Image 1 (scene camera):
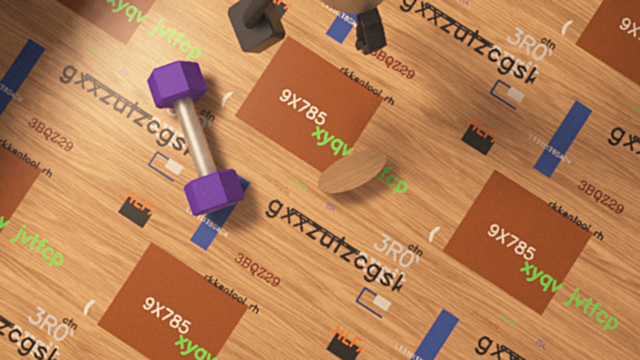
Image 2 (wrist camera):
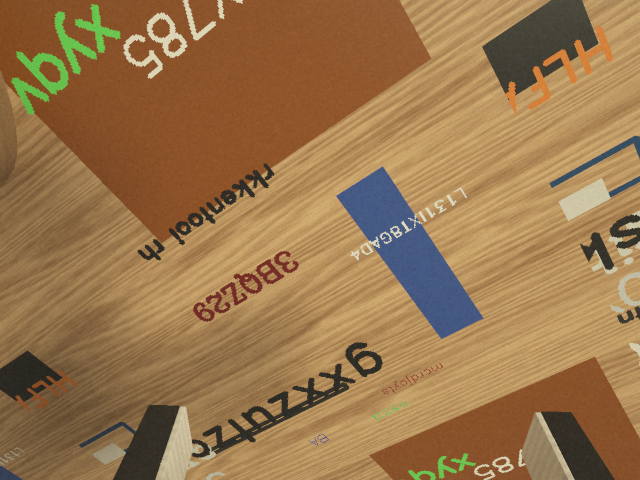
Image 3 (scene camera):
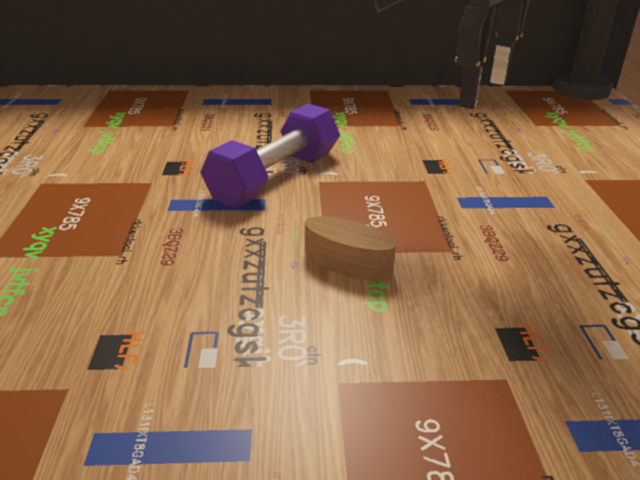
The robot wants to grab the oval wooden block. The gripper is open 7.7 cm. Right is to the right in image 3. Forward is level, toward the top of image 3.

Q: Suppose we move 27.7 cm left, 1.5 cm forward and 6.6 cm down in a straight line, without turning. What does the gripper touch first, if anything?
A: Nothing
